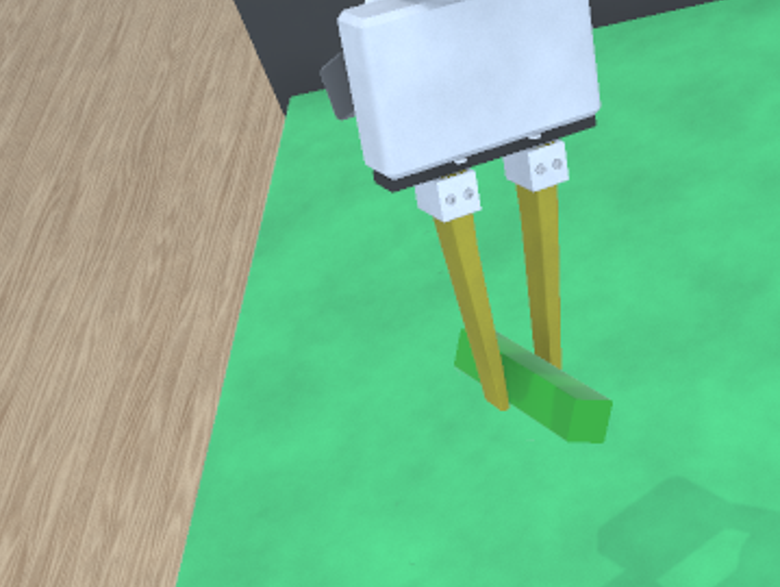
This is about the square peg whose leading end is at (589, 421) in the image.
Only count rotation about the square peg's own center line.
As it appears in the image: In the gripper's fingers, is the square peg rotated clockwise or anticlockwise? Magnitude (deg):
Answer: 23° clockwise
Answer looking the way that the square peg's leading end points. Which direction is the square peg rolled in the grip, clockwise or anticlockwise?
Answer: Anticlockwise
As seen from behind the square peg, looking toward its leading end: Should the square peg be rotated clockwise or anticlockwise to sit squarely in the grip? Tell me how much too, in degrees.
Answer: 23° clockwise
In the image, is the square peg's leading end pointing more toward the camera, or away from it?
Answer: Toward
